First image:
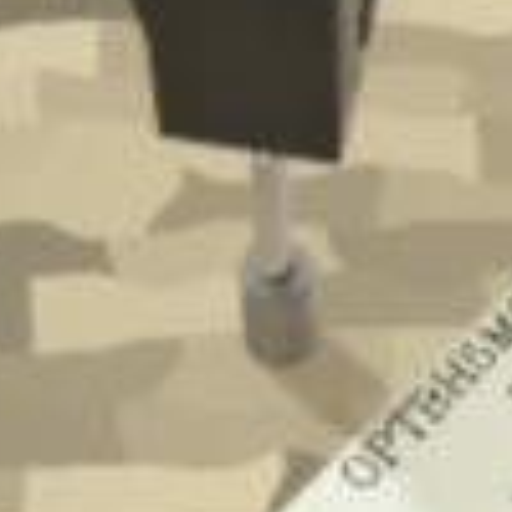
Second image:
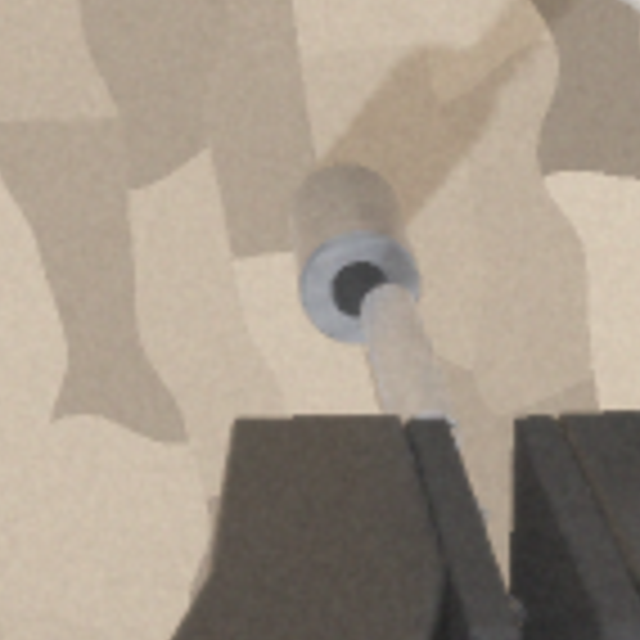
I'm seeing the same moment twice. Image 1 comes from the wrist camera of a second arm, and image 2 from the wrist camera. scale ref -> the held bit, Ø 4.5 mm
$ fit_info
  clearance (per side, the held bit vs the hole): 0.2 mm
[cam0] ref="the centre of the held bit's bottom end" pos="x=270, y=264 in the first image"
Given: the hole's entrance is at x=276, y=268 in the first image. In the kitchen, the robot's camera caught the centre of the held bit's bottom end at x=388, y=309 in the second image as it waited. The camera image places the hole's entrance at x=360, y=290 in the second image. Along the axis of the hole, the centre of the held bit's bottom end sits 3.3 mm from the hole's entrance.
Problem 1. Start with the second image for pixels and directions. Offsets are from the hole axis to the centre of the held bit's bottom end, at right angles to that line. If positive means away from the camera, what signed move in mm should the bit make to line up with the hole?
-0.7 mm
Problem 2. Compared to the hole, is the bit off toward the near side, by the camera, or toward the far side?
Toward the far side, 0.7 mm.
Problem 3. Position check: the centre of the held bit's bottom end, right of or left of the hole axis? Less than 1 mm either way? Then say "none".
right
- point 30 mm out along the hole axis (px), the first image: x=266, y=116
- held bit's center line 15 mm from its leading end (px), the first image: x=270, y=193
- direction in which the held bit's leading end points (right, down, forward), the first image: [-0.05, 0.57, 0.82]
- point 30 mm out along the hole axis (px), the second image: x=401, y=479
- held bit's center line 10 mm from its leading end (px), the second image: x=404, y=361
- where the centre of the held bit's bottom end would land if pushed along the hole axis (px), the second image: x=384, y=292
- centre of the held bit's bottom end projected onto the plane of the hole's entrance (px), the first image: x=271, y=280
